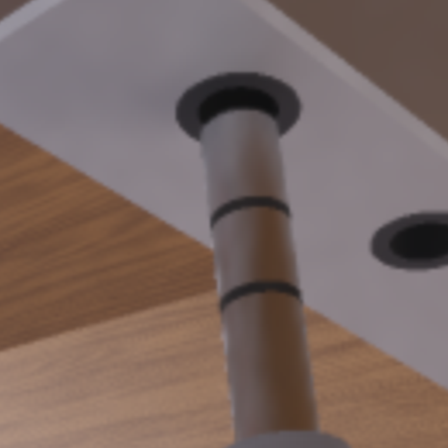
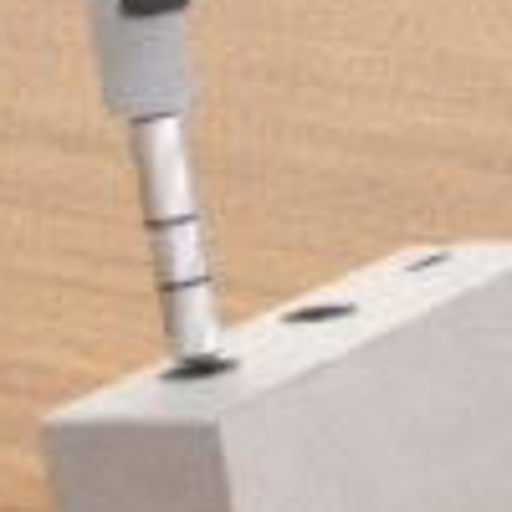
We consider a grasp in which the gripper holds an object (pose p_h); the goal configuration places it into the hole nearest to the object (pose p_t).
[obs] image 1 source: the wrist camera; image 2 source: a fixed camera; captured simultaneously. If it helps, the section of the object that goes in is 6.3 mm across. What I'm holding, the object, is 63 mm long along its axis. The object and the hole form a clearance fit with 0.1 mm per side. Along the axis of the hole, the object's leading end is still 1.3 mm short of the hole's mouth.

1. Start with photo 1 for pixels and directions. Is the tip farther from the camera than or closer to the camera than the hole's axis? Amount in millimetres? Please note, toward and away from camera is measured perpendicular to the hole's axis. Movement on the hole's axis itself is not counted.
0.0 mm
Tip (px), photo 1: (237, 124)
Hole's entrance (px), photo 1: (238, 111)
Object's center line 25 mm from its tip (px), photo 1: (272, 400)
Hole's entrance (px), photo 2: (199, 370)
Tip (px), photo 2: (197, 360)
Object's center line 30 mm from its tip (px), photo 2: (151, 112)
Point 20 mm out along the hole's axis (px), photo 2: (172, 206)
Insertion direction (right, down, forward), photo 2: [0.17, 0.97, 0.17]
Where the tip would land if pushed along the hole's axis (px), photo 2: (198, 370)
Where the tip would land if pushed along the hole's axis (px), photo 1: (237, 111)
